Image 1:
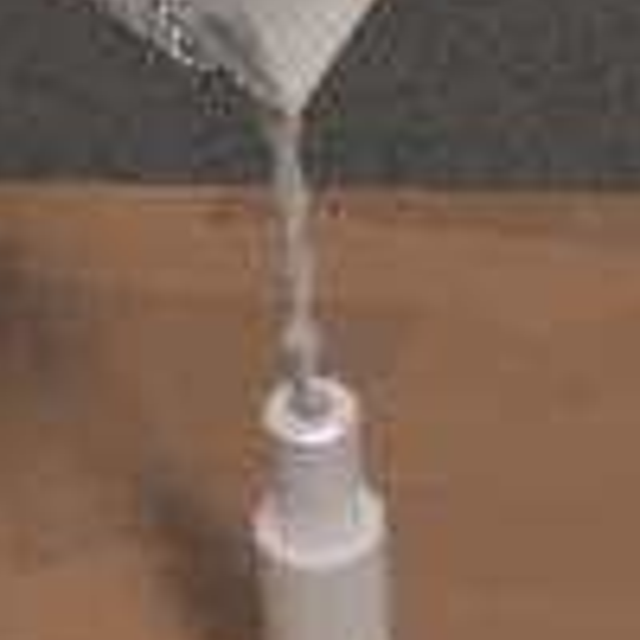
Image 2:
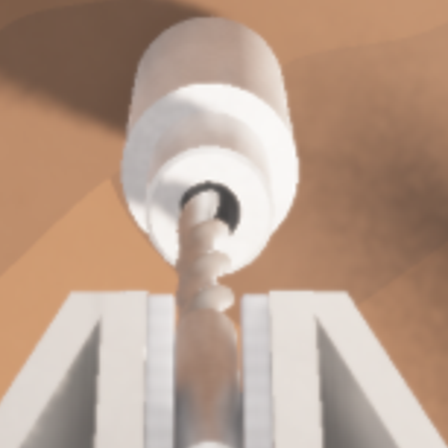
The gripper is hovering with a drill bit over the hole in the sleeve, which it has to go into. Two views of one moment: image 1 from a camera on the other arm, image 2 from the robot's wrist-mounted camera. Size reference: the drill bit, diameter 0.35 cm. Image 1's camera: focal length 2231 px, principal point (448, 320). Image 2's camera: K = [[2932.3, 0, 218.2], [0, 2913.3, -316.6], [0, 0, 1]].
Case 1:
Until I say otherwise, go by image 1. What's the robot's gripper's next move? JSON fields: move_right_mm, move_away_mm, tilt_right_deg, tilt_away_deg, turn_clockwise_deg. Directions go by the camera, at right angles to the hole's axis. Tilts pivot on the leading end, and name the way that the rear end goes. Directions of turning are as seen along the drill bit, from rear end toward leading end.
{"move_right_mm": 0.4, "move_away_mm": -0.3, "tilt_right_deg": 1, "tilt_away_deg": 1, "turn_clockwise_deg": 0}
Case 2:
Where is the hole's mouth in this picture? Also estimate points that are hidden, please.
(310, 406)
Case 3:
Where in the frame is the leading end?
(305, 402)
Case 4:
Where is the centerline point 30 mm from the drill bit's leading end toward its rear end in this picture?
(282, 154)
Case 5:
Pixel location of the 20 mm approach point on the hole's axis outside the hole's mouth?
(297, 243)
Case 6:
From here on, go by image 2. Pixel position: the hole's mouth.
(209, 212)
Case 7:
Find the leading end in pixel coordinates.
(202, 213)
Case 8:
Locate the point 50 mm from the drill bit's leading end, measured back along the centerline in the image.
(208, 428)
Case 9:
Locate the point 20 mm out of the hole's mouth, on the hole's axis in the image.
(210, 275)
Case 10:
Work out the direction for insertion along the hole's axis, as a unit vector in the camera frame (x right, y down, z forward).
[0.00, -0.01, 1.00]
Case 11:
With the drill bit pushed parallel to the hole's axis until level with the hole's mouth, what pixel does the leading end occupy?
(202, 212)
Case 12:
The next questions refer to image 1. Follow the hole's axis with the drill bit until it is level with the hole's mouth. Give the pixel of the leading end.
(306, 404)
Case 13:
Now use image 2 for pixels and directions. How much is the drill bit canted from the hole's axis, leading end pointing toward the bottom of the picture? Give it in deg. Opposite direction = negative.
-1
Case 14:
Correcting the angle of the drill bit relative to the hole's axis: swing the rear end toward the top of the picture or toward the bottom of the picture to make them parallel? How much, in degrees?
up, 1 deg
